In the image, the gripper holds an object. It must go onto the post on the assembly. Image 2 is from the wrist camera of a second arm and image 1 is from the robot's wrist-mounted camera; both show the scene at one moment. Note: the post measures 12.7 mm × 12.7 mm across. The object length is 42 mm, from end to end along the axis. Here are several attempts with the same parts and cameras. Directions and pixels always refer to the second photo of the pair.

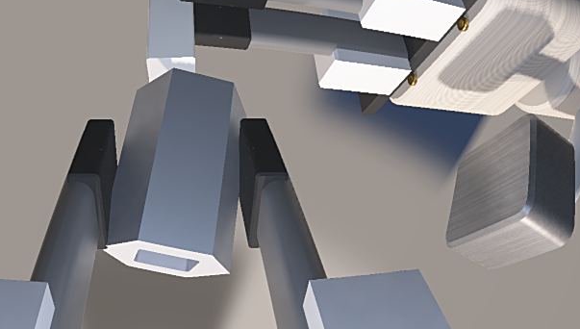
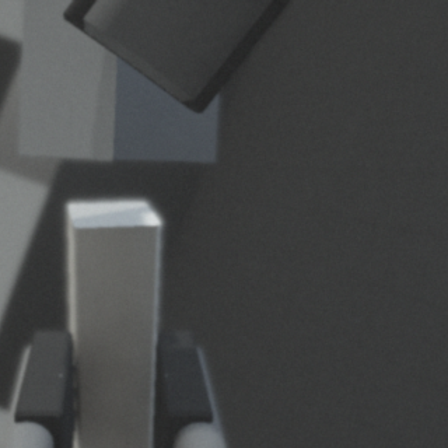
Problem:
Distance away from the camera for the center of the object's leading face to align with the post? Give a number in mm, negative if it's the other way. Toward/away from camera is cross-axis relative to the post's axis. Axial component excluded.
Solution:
5.3
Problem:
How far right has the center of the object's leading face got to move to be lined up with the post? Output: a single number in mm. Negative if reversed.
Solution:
-0.9
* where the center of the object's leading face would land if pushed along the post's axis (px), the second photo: (118,224)
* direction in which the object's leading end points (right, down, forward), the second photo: [-0.04, 0.95, 0.30]

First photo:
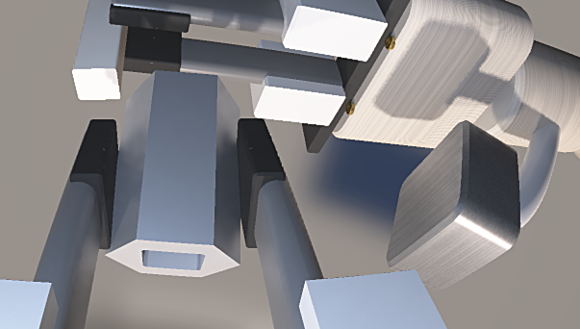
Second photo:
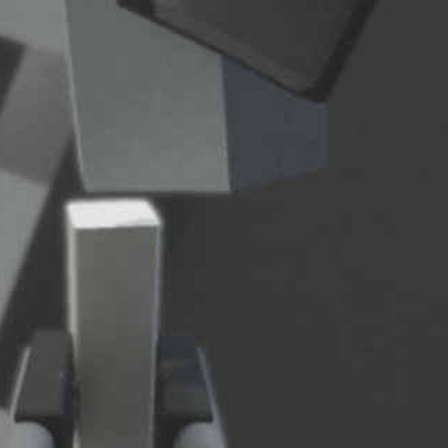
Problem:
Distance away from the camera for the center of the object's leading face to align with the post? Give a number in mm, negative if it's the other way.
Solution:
23.3
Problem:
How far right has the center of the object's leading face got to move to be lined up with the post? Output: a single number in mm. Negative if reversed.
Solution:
-10.6
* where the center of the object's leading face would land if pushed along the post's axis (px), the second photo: (190,272)
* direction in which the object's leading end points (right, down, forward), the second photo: [0.10, 0.91, 0.41]

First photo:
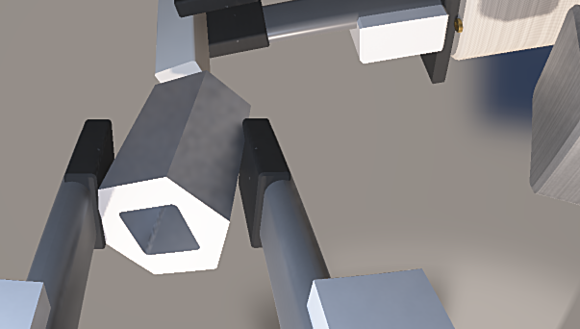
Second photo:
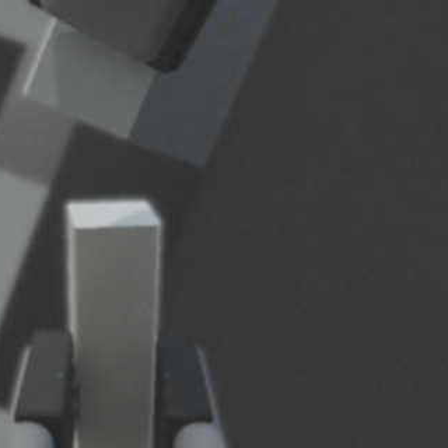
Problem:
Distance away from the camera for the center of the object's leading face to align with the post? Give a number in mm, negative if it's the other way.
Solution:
4.0
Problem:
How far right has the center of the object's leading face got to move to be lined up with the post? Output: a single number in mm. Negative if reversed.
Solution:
0.7
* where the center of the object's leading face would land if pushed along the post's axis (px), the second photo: (107,221)
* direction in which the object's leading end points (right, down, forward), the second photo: [-0.38, 0.87, 0.31]
